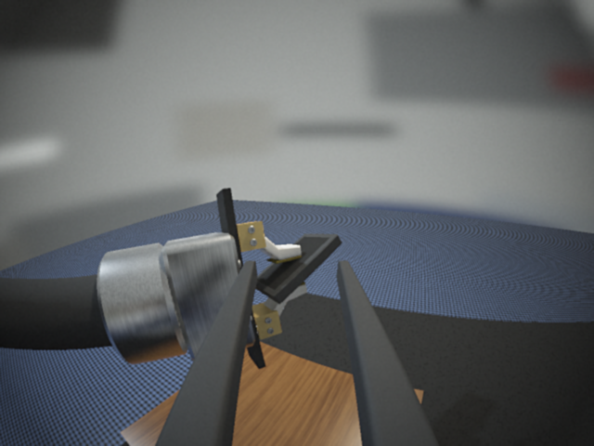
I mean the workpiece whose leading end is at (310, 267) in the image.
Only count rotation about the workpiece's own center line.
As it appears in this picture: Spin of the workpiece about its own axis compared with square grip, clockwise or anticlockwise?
Anticlockwise
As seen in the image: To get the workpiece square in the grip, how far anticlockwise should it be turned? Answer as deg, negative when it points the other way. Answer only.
-28
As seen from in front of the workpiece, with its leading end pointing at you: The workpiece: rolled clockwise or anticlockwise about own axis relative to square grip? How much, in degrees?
28° anticlockwise
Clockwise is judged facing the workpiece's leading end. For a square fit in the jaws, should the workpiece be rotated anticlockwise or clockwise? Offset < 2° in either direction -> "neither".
Clockwise
